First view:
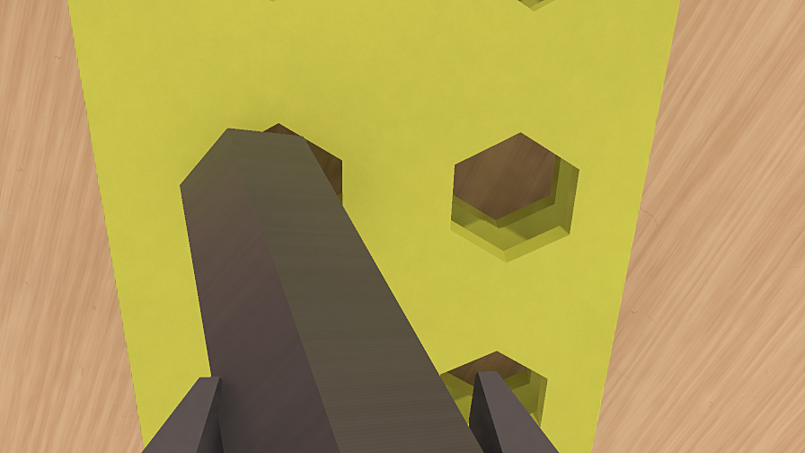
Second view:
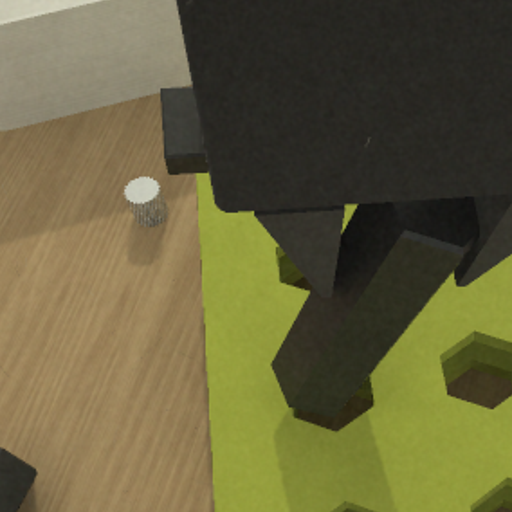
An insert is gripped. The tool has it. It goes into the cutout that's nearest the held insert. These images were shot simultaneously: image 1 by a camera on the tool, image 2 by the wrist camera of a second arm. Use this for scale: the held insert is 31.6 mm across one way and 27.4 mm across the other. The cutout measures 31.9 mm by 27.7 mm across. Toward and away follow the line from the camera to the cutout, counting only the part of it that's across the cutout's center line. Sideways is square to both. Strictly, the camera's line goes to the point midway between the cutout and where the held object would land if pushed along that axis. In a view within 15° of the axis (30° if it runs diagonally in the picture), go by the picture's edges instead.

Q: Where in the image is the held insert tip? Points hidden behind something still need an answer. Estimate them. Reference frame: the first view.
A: (255, 188)
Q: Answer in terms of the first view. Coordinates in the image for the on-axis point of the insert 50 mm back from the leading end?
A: (308, 333)
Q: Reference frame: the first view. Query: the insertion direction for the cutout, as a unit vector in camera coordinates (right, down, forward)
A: [0.03, -0.41, 0.91]
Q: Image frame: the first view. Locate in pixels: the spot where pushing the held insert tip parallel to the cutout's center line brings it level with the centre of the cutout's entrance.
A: (261, 179)
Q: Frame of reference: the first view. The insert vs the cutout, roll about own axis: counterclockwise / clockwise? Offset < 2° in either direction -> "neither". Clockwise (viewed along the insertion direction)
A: Counterclockwise
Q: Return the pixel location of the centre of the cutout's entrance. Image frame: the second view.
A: (331, 391)
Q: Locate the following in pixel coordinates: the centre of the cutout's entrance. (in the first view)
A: (281, 191)
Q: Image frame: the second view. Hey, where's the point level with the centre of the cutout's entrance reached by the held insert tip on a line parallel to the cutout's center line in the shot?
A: (317, 385)
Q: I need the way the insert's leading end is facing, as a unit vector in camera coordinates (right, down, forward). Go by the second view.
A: [-0.35, 0.35, 0.87]
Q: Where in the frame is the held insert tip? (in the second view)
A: (315, 377)
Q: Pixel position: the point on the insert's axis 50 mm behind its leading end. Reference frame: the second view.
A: (364, 304)
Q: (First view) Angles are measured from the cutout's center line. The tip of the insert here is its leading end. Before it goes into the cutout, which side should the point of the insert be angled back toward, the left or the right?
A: It should be angled back toward the right.
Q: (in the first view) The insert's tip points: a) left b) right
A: a
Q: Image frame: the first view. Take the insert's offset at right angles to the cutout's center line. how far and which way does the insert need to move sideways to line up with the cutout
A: 5 mm right
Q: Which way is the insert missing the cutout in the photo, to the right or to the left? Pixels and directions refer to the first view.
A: It's missing it to the left.
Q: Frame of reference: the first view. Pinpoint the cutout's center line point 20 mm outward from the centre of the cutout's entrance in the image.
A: (262, 227)
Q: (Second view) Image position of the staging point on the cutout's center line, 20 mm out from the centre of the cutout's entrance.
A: (325, 360)
